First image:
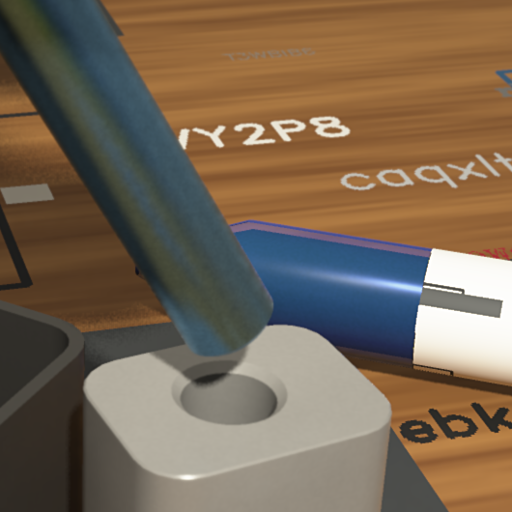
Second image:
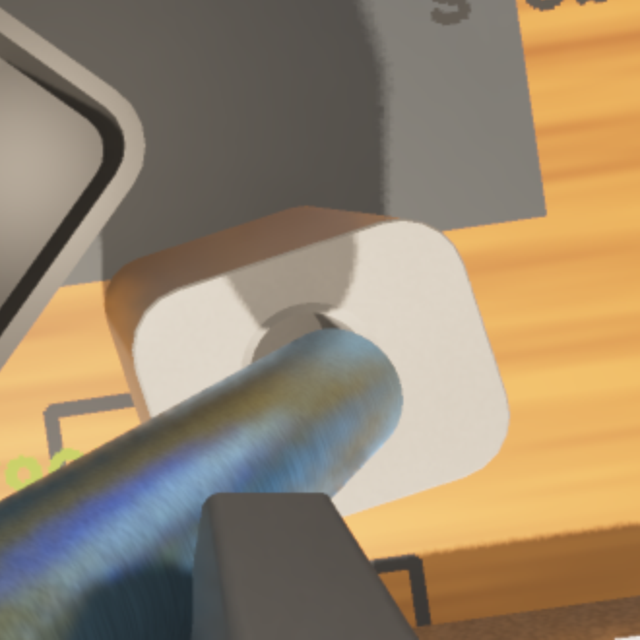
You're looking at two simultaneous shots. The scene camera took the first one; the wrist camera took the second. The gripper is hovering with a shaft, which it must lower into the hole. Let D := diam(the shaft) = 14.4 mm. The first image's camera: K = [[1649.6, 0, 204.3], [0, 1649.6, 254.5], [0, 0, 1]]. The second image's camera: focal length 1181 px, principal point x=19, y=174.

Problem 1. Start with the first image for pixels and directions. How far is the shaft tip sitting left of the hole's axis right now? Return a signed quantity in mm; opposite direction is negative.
0.0
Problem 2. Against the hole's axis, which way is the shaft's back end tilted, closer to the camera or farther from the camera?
closer
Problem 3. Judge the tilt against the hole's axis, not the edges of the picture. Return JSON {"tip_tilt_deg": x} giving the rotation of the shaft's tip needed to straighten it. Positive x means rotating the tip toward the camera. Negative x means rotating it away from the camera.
{"tip_tilt_deg": 8}
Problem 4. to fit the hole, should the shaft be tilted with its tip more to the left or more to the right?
left
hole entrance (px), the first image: x=229, y=391
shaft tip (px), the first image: x=232, y=327
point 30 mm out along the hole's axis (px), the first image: x=239, y=216
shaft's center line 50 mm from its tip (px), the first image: x=68, y=60
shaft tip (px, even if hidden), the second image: x=338, y=391
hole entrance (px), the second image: x=313, y=375
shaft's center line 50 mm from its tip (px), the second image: x=167, y=521
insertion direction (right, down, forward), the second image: [0.00, 0.00, 1.00]
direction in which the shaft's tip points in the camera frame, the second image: [0.49, -0.03, 0.87]
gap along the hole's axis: 11.3 mm
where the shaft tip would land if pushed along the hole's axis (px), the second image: x=313, y=373
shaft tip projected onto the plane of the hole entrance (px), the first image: x=229, y=390
